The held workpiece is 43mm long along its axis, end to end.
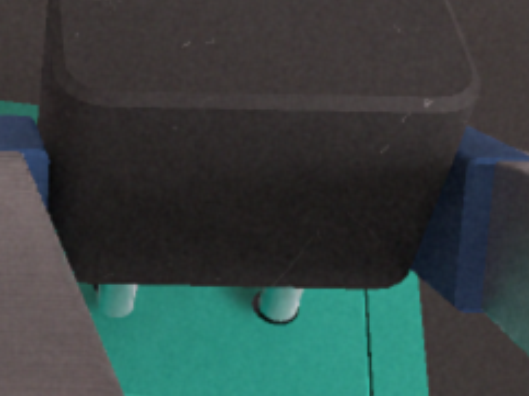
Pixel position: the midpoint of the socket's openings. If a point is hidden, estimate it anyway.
(194, 295)
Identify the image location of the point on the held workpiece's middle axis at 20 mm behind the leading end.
(222, 190)
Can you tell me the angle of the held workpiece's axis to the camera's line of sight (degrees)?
40°
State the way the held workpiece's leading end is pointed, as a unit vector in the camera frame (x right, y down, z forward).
[0.00, 0.71, 0.70]
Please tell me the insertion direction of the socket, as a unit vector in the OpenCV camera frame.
[0.00, 0.71, 0.70]
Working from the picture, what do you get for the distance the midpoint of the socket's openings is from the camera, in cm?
16.9 cm
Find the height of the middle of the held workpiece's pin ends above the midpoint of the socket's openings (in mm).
1.2 mm
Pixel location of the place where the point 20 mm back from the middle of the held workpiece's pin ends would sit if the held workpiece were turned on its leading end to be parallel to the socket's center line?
(222, 190)
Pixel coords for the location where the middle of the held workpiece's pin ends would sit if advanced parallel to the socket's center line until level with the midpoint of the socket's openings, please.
(193, 313)
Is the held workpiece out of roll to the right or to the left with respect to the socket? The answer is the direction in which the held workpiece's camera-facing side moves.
right
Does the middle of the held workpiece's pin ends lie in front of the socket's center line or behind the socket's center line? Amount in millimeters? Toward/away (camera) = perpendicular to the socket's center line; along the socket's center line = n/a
in front, 2.8 mm
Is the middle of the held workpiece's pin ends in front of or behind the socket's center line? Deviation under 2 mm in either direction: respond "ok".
in front
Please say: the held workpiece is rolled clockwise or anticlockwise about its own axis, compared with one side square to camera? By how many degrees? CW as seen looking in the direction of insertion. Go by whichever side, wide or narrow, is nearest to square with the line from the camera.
anticlockwise, 16°
